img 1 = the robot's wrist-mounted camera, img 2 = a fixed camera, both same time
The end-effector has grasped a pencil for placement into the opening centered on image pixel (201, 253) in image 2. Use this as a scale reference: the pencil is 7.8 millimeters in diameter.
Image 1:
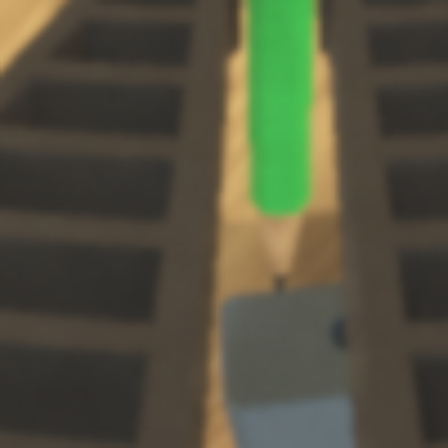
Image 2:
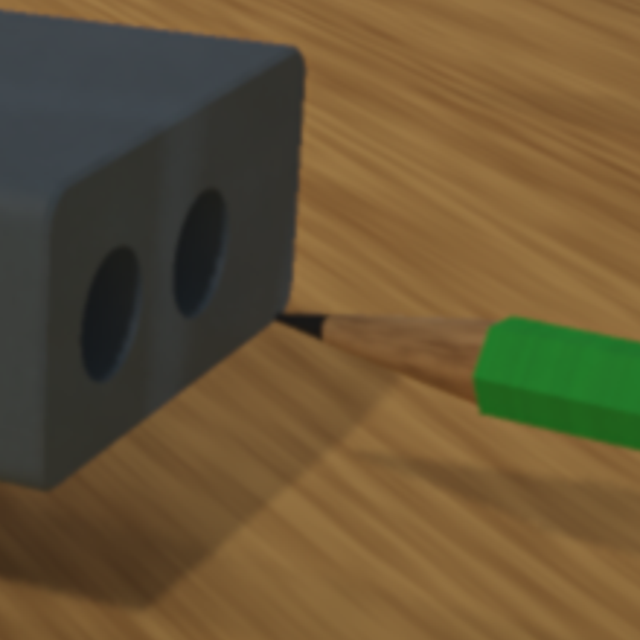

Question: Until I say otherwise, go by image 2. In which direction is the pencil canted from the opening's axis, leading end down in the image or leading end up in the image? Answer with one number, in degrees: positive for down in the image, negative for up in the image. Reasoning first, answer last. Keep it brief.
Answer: Leading end at [277, 317]
20 mm back along its center line: [528, 371]
If it were straight, that would be at [540, 364]
The difference has a component of 8.8 px down in the image
At about 13.76 px/mm, that's 8.8 / 13.76 = 0.6 mm
Its back end leans asin(0.6 / 20) = 2° that way, so its leading end points up in the image
Answer: -2
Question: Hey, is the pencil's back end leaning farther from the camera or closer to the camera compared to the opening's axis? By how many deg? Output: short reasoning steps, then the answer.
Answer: If it were straight, the pencil would be seen about 70° from end-on
It's seen about 64° from end-on
Its back end leans 70 - 64 = 6° closer to the camera, so its leading end points farther from the camera
Answer: 6° closer
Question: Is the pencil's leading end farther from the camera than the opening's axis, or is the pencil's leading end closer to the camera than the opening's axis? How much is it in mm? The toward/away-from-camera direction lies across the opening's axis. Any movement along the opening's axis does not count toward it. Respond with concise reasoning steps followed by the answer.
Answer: Image 2: leading end at [277, 317], opening at [201, 253]
Image 1: leading end at [279, 290], opening at [368, 329]
Let g be the gap along the axis, d the offset away from image 2's camera, and s the offset downward in image 2
s ≈ 3.7 mm
In image 2 it looks 6.5 mm out along the axis: 0.93 g + 0.37 d = 6.5
In image 1 it looks -10.9 mm across the axis (right is positive): -0.95 d + 0.32 s = -10.9
Solving: g = 1.9 mm, d = 12.7 mm
Answer: 12.7 mm farther
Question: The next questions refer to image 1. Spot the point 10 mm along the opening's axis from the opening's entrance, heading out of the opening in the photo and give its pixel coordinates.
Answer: [361, 280]
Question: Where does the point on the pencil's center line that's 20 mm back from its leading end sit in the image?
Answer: [279, 185]
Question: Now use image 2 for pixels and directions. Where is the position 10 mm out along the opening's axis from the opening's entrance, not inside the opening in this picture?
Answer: [332, 276]
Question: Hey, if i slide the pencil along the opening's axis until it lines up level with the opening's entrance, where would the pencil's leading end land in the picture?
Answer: [252, 312]
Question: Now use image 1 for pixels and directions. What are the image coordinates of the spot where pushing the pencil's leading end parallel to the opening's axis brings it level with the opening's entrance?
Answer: [281, 300]
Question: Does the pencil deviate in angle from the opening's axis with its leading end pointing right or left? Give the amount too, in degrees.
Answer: 7° left
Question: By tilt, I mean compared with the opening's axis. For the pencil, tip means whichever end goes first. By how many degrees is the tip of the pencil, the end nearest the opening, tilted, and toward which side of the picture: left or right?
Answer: 7° to the left
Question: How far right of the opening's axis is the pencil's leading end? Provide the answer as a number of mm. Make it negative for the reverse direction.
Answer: -10.5
